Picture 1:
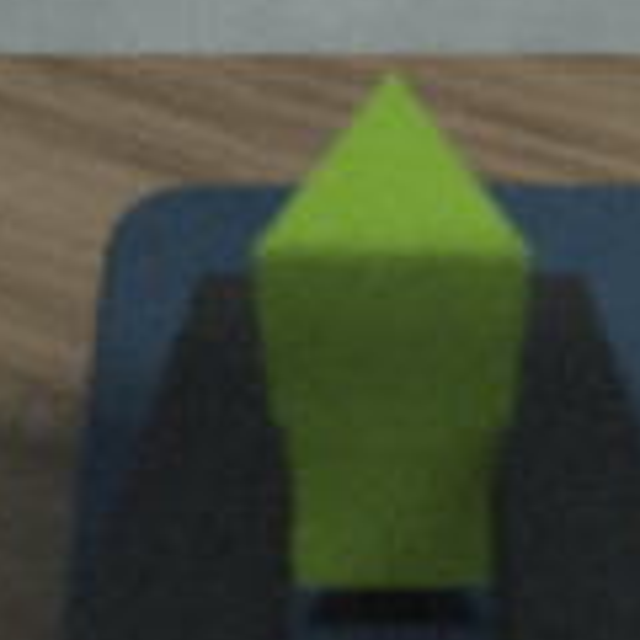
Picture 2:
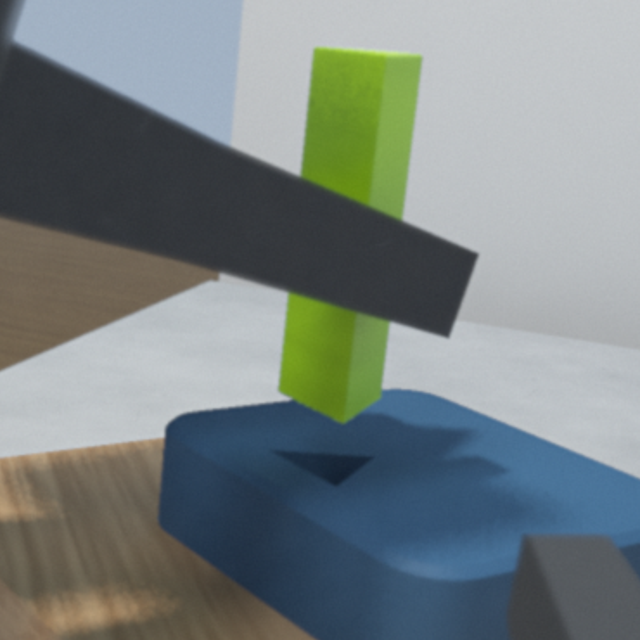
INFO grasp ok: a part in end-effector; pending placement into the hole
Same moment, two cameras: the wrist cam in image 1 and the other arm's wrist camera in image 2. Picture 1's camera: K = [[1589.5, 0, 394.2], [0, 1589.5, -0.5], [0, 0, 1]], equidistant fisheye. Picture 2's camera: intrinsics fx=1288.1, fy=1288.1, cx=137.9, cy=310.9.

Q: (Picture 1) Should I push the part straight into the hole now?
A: Yes. It's lined up and straight, so push it straight in.
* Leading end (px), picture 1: (392, 538)
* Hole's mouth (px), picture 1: (392, 578)
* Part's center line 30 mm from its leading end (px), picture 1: (391, 281)
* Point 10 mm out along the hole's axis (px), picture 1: (391, 518)
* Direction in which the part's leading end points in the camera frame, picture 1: [0.00, 0.68, 0.74]
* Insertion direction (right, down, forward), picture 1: [0.00, 0.67, 0.74]
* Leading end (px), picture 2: (333, 405)
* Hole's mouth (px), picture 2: (326, 464)
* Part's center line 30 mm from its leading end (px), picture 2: (365, 125)
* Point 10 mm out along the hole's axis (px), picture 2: (336, 375)
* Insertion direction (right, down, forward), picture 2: [-0.07, 0.97, 0.23]
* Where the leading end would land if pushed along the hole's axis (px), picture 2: (327, 464)
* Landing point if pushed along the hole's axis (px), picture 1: (393, 577)
